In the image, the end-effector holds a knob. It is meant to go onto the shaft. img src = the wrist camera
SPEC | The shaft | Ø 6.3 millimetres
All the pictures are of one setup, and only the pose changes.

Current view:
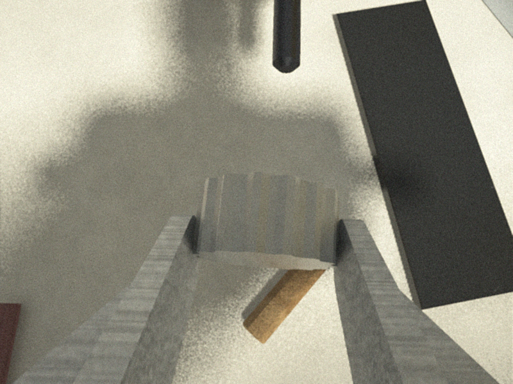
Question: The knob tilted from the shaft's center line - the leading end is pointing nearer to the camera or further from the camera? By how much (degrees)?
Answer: Further, 5 degrees
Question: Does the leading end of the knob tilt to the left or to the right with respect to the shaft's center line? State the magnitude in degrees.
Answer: Right, 3 degrees
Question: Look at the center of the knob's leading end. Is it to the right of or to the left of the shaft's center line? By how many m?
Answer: Left, 0.003 m
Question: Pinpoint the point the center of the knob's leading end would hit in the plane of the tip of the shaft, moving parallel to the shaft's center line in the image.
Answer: (272, 72)

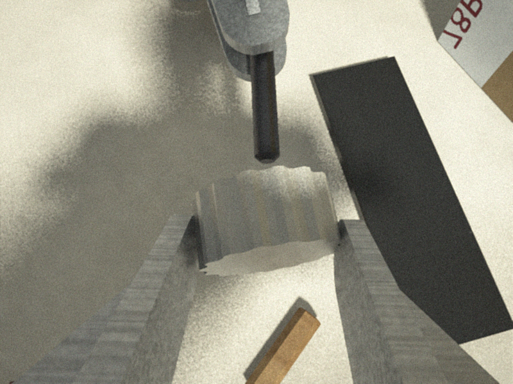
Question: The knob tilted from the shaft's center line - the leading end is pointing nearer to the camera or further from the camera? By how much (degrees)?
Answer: Further, 6 degrees
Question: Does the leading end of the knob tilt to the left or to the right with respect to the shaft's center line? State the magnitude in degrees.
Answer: Left, 7 degrees
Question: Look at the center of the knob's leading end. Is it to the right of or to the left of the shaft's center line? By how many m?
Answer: Left, 0.002 m
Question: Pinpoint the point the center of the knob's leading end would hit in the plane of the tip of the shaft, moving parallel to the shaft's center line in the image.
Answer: (258, 148)

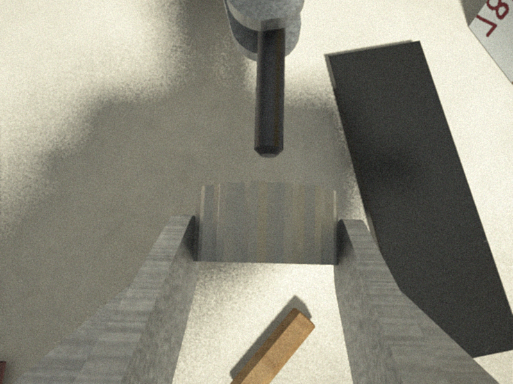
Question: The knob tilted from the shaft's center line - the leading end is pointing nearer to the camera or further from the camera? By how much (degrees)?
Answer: 0 degrees
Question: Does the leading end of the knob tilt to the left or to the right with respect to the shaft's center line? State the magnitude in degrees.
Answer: 0 degrees
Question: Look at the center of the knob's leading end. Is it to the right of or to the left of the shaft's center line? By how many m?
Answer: 0.000 m
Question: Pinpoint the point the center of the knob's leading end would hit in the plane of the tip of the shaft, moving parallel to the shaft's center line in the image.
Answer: (268, 155)
